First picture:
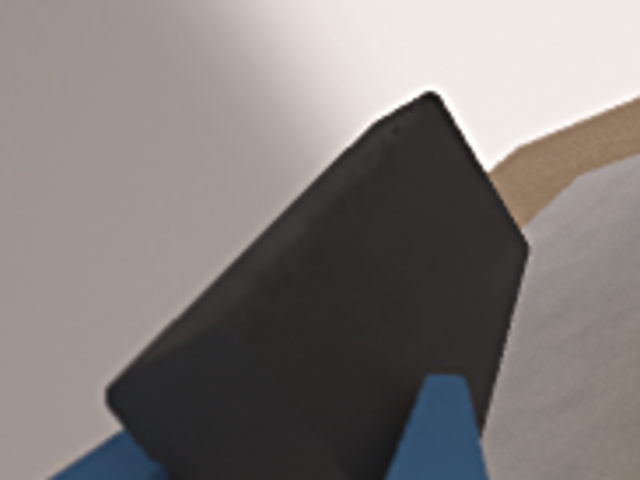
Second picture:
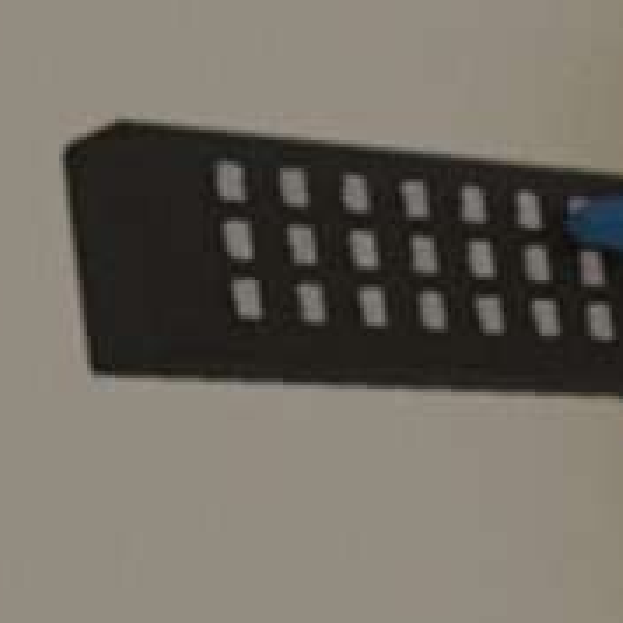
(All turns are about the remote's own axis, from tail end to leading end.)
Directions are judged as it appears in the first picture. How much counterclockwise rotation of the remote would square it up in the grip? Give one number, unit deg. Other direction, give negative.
-30
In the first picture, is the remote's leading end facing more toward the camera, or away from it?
Away
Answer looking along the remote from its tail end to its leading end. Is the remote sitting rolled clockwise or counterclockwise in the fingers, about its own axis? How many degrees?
Counterclockwise, 30°
